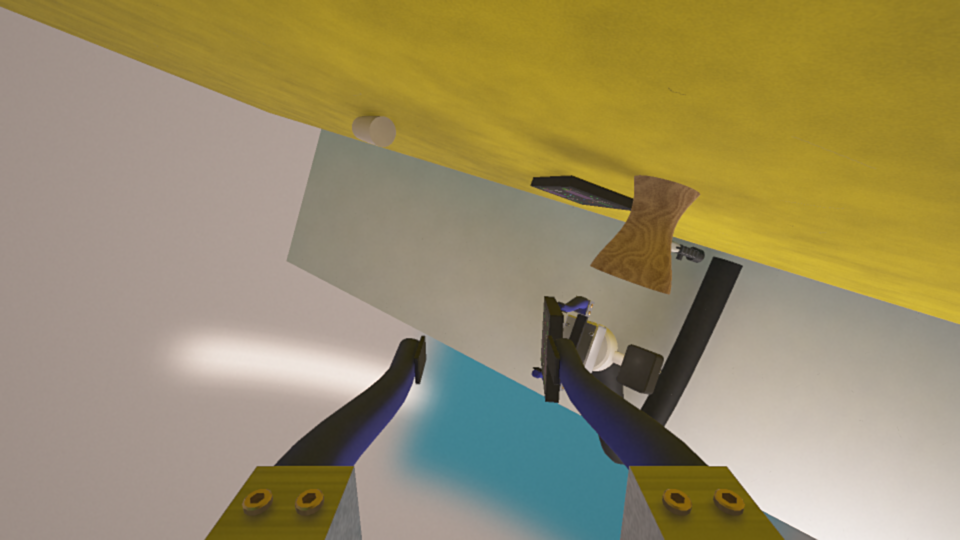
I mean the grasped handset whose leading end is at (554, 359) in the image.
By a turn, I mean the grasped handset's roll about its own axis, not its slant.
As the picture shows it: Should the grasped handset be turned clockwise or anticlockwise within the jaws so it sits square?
Clockwise
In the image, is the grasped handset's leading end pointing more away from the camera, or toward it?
Toward
